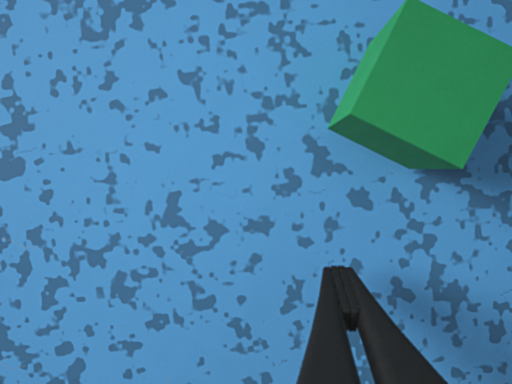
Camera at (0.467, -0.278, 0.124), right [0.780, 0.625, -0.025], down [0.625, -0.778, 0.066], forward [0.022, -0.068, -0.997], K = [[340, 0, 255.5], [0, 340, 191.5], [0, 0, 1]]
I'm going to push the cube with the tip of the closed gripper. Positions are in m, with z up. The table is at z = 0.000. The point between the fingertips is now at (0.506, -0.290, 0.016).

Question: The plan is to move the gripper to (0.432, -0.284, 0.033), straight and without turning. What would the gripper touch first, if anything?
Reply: Nothing

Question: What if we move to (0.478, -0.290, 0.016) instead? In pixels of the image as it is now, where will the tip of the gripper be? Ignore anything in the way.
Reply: (268, 220)
